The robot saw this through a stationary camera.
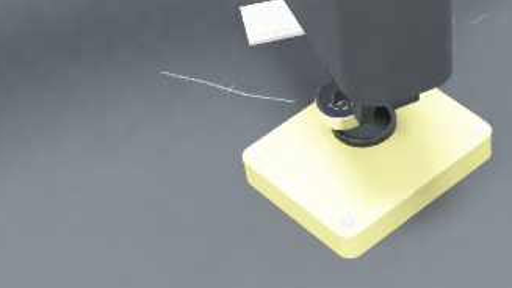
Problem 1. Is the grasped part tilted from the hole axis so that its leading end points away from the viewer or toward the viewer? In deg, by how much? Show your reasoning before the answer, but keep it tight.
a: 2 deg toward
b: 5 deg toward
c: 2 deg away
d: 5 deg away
If it were straight, the grasped part would be seen about 46° from end-on
It's seen about 41° from end-on
Its rear end leans 46 - 41 = 5° toward the viewer, so its leading end points away from the viewer
Answer: d
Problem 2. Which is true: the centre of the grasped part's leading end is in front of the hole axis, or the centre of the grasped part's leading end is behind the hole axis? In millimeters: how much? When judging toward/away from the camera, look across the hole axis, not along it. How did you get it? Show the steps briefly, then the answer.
Leading end at [345, 108], hole at [363, 117]
Gap along the axis ≈ 8.5 mm
Pushed straight in, it lands at [347, 123]
Its miss has a component of 4.5 px toward the viewer
Scale that way ≈ 1.75 px/mm
Offset = 4.5 / 1.75 = 2.6 mm
Answer: in front, 2.6 mm
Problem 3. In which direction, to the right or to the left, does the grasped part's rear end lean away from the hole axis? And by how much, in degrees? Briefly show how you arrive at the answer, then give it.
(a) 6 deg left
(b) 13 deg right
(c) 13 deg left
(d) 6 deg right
Leading end at [345, 108]
10 mm back along its center line: [340, 91]
If it were straight, that would be at [343, 89]
The difference has a component of 2.8 px to the left
At about 2.56 px/mm, that's 2.8 / 2.56 = 1.1 mm
Its rear end leans asin(1.1 / 10) = 6° that way, so its leading end points to the right
Answer: a
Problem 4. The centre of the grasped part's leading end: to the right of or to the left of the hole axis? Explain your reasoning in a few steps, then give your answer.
Leading end at [345, 108], hole at [363, 117]
Gap along the axis ≈ 8.5 mm
Pushed straight in, it lands at [347, 123]
Its miss has a component of 16.7 px to the left
Scale that way ≈ 2.49 px/mm
Offset = 16.7 / 2.49 = 6.7 mm
Answer: left
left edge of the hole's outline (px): [336, 120]
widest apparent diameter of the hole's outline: 54 px
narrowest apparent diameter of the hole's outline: 38 px
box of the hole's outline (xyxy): [336, 98, 390, 136]
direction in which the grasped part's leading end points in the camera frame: [0.15, 0.51, 0.85]
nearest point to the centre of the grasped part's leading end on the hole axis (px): [361, 101]
